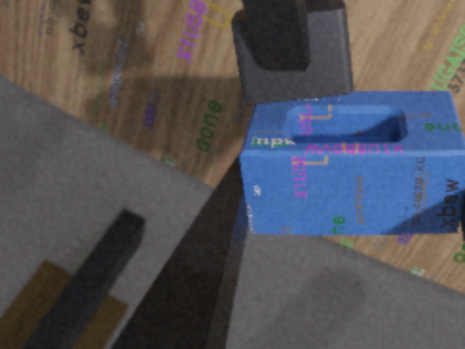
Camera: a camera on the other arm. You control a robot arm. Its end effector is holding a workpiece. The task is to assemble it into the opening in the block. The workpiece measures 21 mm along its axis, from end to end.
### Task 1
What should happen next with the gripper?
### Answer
Tilt the workpiece's rear end 5° to the right and 8° toward the viewer, pivoting on its leading end. Twist it 5° clockwise, as seen from its rear end. Move the workpiece 11.9 mm to the right and 6.0 mm away from the viewer. Then slide it straight in.

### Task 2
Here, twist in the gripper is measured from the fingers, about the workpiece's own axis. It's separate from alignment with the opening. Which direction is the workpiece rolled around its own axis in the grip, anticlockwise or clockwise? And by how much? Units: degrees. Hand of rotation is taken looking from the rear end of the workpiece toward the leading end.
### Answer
anticlockwise, 16°
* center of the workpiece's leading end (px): (299, 90)
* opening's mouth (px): (345, 123)
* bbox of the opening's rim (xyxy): [288, 108, 402, 139]
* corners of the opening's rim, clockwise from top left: (293, 108), (398, 108), (402, 139), (288, 139)
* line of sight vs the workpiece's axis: 69°

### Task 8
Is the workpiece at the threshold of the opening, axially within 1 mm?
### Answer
no
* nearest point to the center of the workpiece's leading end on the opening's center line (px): (345, 77)
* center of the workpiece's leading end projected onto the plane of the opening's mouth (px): (301, 137)
